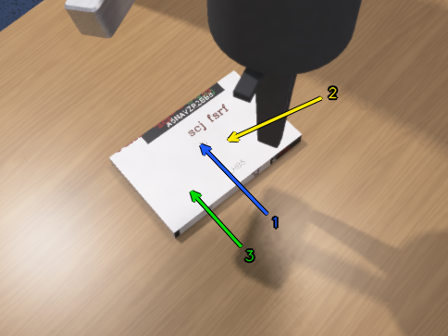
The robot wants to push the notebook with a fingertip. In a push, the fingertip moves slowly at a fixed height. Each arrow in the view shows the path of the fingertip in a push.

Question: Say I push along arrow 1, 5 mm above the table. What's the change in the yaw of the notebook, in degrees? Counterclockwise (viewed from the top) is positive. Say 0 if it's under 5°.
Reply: 0
